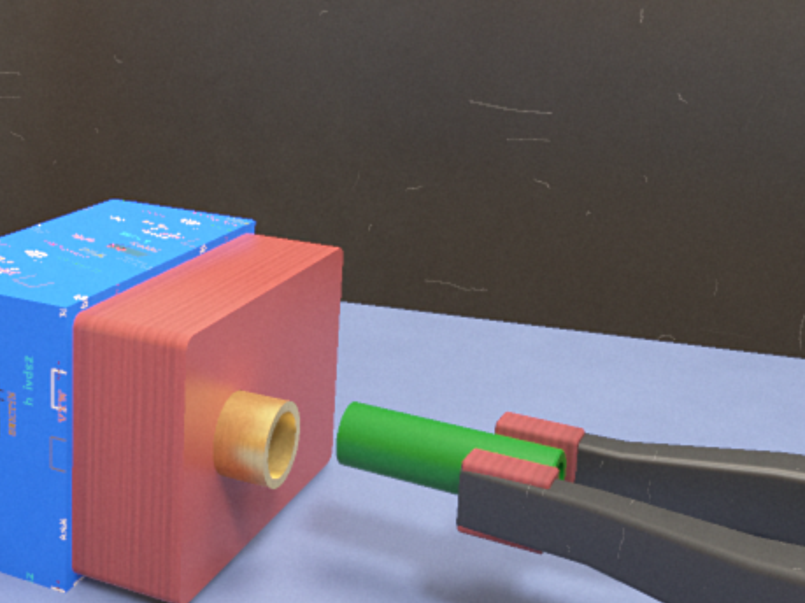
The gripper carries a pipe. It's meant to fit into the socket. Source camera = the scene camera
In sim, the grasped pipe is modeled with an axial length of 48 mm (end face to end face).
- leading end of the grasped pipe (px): (348, 433)
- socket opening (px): (282, 444)
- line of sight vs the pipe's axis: 70°
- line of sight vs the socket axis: 69°
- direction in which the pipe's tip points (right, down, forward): [-0.88, -0.13, 0.46]
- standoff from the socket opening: 10.4 mm
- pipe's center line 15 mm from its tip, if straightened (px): (411, 447)
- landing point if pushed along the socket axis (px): (306, 423)
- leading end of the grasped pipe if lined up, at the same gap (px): (325, 455)
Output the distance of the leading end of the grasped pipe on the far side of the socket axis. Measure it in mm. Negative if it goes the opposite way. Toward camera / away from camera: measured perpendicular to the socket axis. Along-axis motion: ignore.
+12.5
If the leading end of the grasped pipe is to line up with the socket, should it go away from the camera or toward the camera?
toward
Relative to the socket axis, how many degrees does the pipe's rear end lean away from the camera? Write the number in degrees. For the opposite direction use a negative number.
-2
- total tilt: 2°
